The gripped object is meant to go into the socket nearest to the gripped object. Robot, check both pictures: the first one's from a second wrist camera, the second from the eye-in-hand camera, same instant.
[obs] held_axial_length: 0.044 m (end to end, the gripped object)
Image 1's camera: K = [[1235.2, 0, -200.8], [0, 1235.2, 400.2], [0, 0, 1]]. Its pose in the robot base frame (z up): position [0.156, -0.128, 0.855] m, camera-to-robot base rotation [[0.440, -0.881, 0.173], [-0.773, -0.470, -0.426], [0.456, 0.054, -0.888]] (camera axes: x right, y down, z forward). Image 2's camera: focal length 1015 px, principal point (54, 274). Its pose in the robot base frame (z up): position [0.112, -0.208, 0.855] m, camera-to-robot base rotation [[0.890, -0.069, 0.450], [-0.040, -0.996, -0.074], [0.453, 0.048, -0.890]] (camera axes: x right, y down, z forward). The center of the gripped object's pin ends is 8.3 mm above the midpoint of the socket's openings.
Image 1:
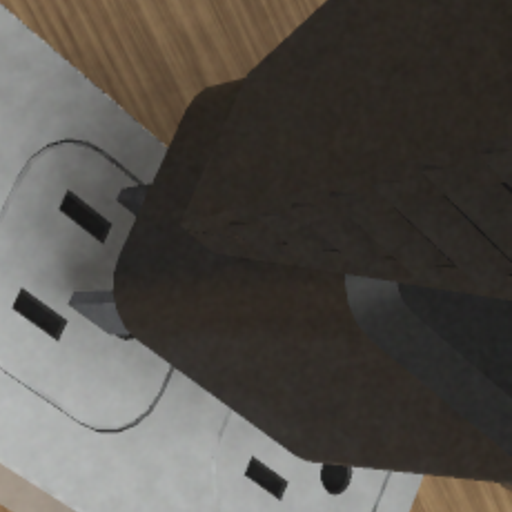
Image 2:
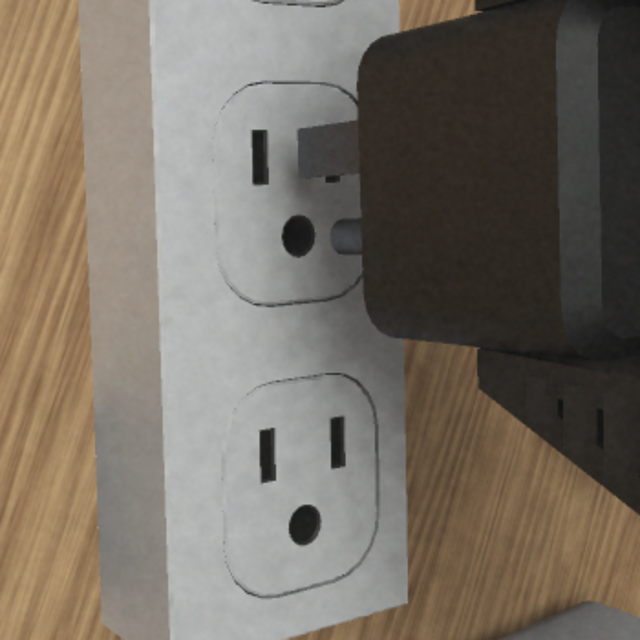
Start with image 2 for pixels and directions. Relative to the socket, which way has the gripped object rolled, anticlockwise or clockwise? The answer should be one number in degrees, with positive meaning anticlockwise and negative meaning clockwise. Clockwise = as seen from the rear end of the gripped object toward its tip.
0
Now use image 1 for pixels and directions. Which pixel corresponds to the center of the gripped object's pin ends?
(144, 286)
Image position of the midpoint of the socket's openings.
(93, 288)
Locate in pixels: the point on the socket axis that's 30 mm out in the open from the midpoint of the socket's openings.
(311, 279)
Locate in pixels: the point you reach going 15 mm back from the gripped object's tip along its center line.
(252, 280)
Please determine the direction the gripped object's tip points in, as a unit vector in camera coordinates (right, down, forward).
[-0.44, -0.04, 0.90]
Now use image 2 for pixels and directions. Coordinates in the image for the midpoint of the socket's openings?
(297, 193)
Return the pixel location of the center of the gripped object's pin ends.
(339, 192)
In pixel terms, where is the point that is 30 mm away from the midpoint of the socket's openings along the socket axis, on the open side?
(475, 187)
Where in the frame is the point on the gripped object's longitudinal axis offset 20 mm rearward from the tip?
(463, 184)
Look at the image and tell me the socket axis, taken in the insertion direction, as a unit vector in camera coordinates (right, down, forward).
[-0.45, -0.05, 0.89]
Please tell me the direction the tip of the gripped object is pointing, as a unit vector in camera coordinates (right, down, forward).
[-0.45, -0.03, 0.89]
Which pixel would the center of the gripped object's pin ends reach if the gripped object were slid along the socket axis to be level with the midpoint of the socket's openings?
(297, 193)
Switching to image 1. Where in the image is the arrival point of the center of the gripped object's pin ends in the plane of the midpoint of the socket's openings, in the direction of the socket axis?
(93, 288)
